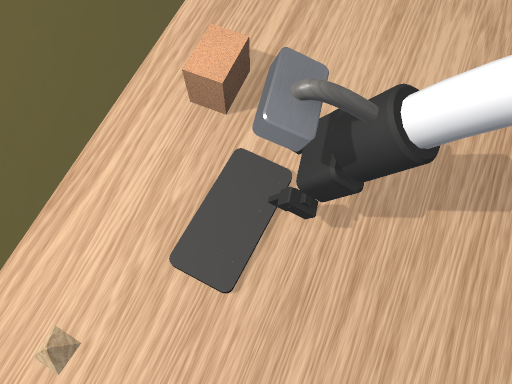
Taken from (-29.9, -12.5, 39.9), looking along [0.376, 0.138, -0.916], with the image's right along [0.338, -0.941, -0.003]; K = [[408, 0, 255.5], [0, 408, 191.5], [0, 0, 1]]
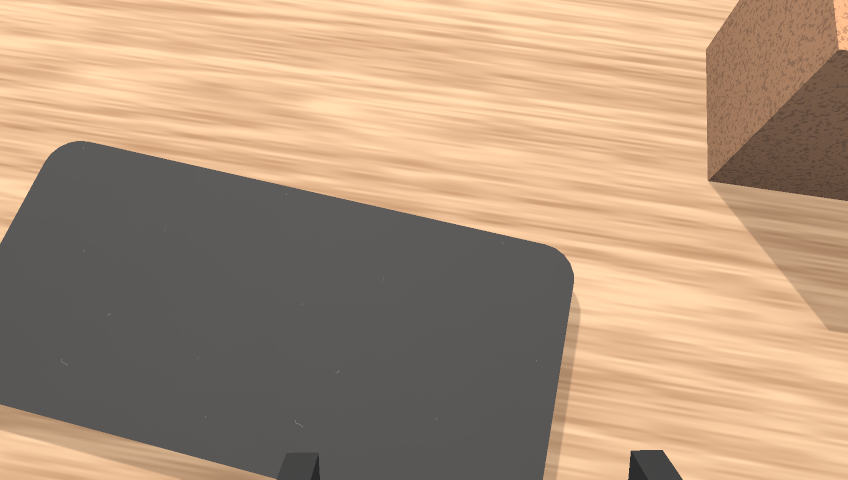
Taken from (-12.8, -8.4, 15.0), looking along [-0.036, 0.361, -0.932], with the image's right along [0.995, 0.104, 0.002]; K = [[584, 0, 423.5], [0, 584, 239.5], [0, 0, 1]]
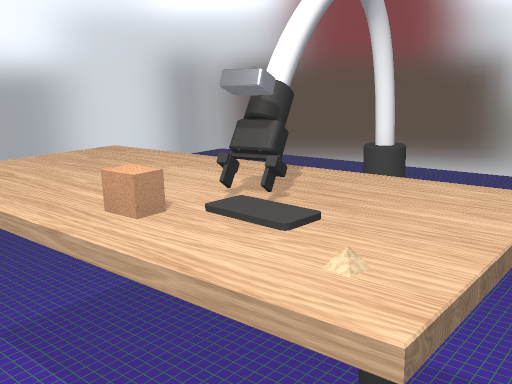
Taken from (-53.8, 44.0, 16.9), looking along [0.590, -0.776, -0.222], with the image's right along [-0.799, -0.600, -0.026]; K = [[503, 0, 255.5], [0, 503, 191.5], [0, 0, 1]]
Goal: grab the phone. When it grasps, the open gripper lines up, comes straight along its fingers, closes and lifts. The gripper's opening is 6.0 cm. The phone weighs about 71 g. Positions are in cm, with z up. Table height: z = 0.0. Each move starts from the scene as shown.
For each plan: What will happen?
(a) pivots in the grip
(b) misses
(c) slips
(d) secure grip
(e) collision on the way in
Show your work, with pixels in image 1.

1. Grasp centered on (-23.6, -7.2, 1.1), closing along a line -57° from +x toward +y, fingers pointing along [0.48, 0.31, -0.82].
Open fingertips: (196, 288) and (258, 274)
Their height above the table: 1.1 cm
Way in: clear.
The fingers overlap it by 0.2 cm from their tips.
They meet a corner or a slope.
That's too steep for friction to hold.
Answer: c

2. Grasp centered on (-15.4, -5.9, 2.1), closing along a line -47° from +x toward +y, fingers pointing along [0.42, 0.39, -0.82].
Open fingertips: (216, 209) and (271, 187)
Their height above the table: 2.1 cm
Way in: clear.
Between the pads: nothing. They close 0.6 cm short of it.
Answer: b
